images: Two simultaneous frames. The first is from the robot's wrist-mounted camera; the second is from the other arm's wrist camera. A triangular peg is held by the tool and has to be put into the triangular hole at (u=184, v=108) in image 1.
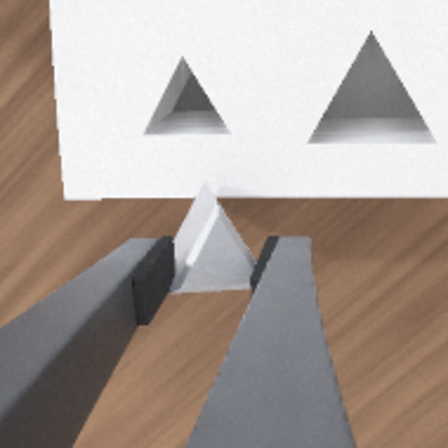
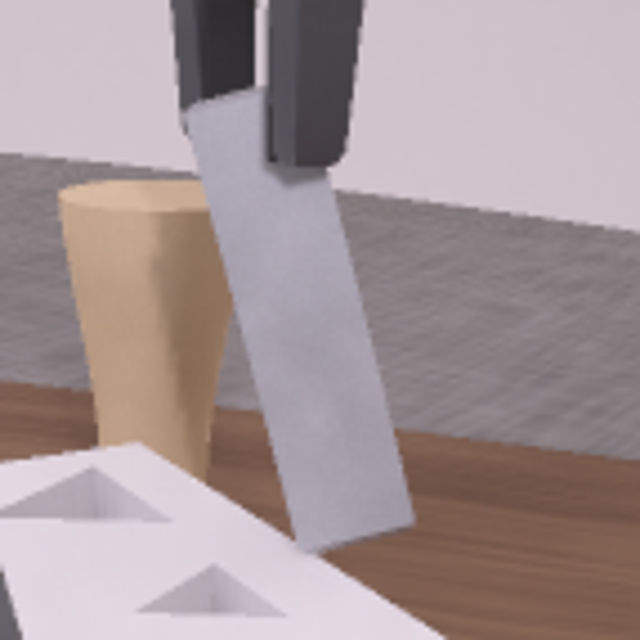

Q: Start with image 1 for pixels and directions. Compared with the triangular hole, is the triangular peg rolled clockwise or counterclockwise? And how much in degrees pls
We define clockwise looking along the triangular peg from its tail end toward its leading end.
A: 0°
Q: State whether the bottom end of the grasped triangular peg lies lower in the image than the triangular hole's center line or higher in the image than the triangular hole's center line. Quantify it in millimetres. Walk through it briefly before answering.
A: Leading end at (206, 223), triangular hole at (184, 108)
Gap along the axis ≈ 3.0 mm
Pushed straight in, it lands at (208, 219)
Its miss has a component of 111.4 px toward the bottom of the picture
Scale that way ≈ 4.26 px/mm
Offset = 111.4 / 4.26 = 26.2 mm
Answer: 26.2 mm lower
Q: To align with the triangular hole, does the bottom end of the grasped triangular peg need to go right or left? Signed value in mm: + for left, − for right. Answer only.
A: 4.2
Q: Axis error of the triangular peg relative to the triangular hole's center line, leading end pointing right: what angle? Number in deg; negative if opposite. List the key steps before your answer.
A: Leading end at (206, 223)
50 mm back along its center line: (216, 250)
If it were straight, that would be at (155, 303)
The difference has a component of 62.0 px right
At about 5.39 px/mm, that's 62.0 / 5.39 = 11.5 mm
Its tail end leans asin(11.5 / 50) = 13° that way, so its leading end points left
Answer: -13
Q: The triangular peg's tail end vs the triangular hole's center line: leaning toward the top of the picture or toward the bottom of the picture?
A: up
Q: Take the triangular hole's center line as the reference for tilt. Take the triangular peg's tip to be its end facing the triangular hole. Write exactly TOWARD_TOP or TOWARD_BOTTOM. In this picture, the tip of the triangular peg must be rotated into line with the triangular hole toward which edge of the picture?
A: TOWARD_TOP
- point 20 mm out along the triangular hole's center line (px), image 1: (164, 125)
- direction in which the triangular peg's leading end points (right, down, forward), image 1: [-0.23, -0.14, 0.96]
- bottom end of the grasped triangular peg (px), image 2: (357, 536)
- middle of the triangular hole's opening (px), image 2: (212, 597)
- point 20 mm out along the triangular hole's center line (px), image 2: (215, 456)
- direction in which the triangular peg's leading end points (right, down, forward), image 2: [0.27, 0.94, 0.21]
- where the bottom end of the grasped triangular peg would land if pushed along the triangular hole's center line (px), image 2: (356, 555)
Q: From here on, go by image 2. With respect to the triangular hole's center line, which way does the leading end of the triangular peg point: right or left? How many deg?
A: 16° right
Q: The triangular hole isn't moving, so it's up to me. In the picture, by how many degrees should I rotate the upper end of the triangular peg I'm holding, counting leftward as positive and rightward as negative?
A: -16°
